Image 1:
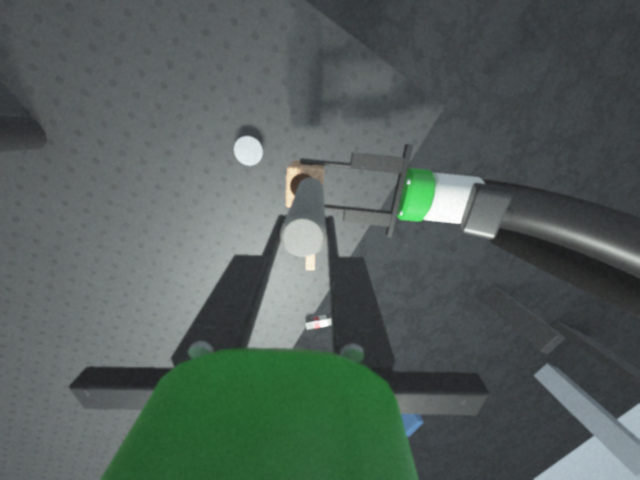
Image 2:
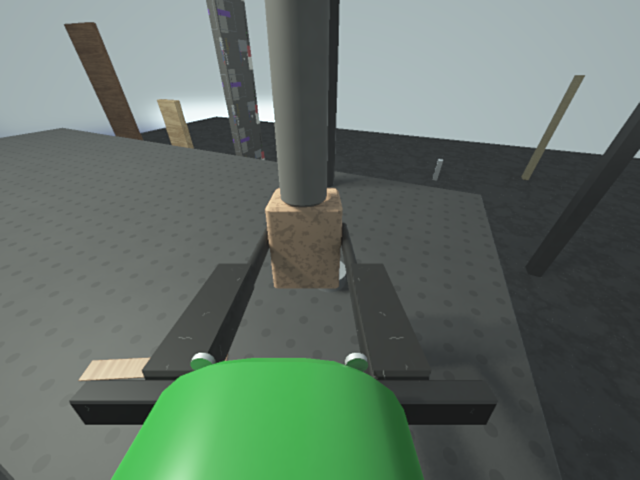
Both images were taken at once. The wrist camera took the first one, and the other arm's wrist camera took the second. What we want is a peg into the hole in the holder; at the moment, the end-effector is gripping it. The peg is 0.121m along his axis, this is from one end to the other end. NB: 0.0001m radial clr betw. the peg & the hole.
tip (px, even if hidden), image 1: (310, 190)
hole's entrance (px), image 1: (302, 186)
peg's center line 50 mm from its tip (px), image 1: (308, 203)
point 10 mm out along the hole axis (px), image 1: (302, 188)
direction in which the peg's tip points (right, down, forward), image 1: [0.00, -0.40, 0.92]
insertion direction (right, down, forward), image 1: [0.00, -0.40, 0.92]
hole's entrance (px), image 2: (309, 195)
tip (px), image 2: (303, 200)
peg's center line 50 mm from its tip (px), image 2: (300, 103)
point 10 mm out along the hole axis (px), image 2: (309, 179)
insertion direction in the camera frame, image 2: [0.00, 0.88, 0.47]
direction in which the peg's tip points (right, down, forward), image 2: [0.00, 0.88, 0.47]
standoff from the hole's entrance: 0.1 mm
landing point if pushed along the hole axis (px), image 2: (303, 200)
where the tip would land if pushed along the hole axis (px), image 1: (310, 190)
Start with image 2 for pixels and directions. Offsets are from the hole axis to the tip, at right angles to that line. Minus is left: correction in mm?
3.5 mm
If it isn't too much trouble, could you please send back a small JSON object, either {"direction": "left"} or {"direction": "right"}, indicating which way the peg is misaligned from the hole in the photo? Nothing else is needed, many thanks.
{"direction": "left"}
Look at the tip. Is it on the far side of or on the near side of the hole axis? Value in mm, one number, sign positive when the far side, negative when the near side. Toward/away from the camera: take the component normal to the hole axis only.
-8.5
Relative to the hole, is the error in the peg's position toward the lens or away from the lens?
Toward the lens
